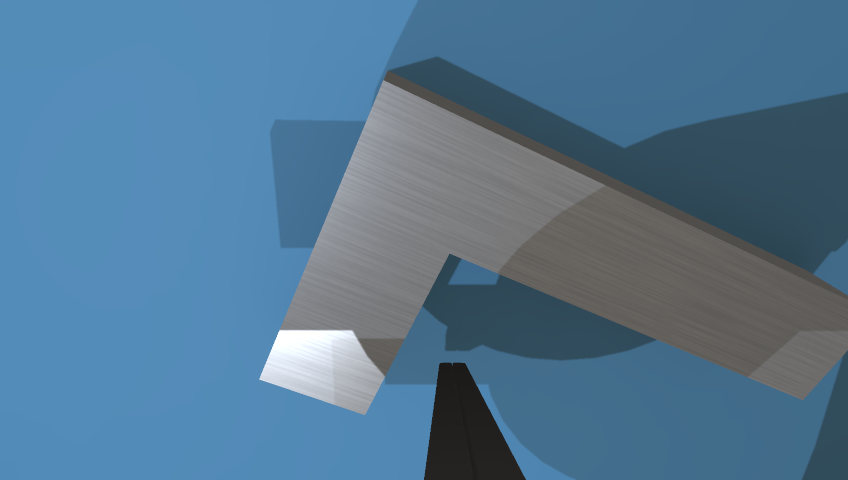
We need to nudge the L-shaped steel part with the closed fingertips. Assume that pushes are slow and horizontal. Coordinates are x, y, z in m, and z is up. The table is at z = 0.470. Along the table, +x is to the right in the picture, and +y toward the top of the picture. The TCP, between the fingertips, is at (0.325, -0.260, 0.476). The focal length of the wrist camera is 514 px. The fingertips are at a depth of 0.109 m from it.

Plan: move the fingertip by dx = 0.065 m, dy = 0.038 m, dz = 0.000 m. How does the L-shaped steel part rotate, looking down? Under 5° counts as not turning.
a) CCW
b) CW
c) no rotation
a

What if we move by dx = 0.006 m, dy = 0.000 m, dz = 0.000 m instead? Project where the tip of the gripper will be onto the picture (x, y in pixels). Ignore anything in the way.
(478, 368)
